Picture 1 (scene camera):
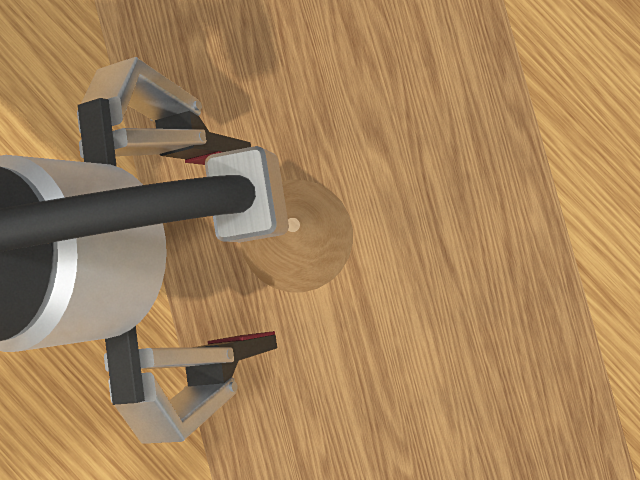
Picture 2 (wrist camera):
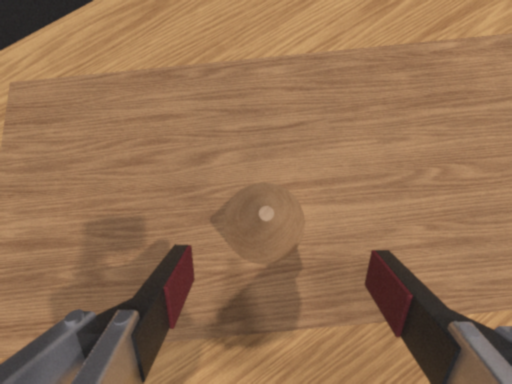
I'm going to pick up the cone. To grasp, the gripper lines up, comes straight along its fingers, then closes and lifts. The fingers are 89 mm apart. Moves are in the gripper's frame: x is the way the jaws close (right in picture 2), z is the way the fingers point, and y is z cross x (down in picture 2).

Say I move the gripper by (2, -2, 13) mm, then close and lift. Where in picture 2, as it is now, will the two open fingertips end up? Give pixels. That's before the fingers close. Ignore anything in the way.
(202, 245) and (361, 249)

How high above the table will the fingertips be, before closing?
54 mm

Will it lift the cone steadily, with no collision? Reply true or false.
false

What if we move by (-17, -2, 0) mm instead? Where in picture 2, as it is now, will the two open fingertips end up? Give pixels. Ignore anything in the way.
(160, 258) and (334, 263)

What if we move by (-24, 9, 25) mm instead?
(168, 249) and (308, 253)
